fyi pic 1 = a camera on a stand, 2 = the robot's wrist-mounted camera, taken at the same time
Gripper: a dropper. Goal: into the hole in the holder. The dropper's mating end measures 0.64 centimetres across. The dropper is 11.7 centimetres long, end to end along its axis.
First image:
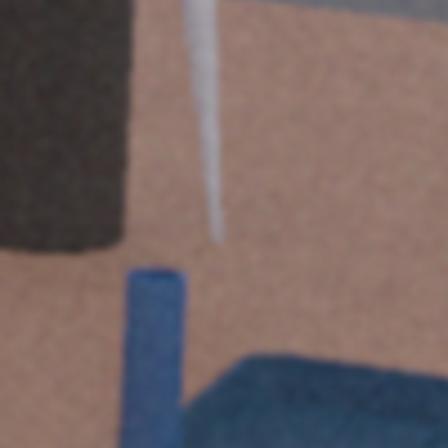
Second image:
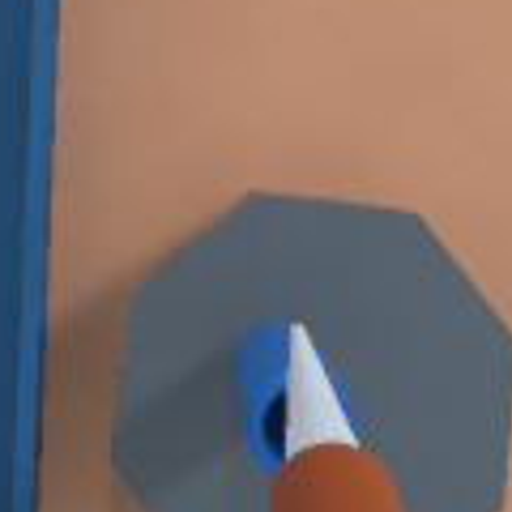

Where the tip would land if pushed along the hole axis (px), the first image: (215, 279)
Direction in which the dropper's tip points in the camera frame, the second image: [0.00, 0.01, 1.00]
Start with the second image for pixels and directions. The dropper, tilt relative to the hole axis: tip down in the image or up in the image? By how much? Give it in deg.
Up, 8 degrees
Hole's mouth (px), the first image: (156, 273)
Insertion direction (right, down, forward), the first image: [-0.02, 0.98, 0.18]
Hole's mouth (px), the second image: (301, 427)
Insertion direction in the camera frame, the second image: [-0.01, 0.14, 0.99]
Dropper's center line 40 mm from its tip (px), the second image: (323, 459)
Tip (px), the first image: (217, 242)
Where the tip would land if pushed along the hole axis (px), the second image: (293, 323)
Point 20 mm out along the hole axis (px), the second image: (315, 462)
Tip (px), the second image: (297, 330)
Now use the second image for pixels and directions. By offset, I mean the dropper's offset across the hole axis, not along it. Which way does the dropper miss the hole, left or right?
left
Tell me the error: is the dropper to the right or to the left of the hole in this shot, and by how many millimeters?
To the left, 0.7 millimeters
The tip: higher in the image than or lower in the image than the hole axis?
Higher
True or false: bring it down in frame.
True
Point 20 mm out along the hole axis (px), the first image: (162, 155)
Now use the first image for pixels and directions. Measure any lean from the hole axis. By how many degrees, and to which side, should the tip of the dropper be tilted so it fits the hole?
7° to the left
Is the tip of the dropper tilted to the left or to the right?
The tip is tilted to the right.
